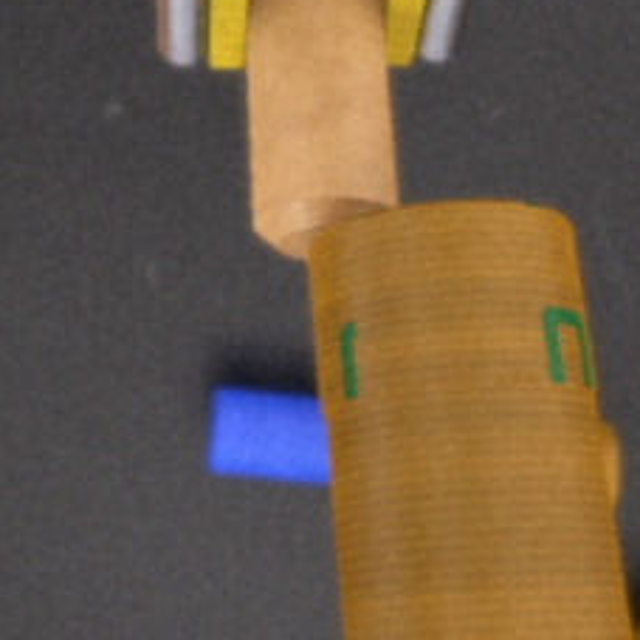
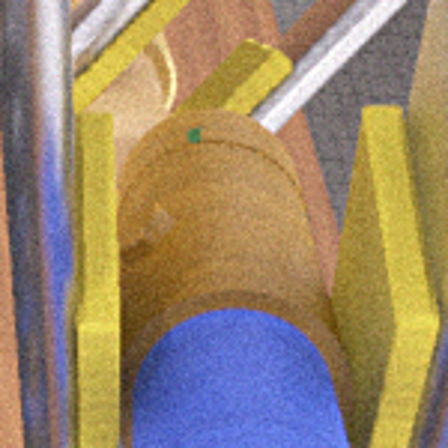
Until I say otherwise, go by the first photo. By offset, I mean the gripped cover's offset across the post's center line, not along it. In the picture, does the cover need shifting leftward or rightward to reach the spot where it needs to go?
It needs shifting leftward.

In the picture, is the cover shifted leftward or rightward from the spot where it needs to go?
It's shifted rightward.

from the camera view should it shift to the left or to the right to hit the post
to the left

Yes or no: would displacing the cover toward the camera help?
No

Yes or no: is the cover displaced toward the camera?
Yes

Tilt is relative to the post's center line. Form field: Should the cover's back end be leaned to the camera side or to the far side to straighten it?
The back end should be leaned 5° to the camera side.

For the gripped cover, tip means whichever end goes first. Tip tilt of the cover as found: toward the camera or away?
As found, the tip is tilted 5° toward the camera.
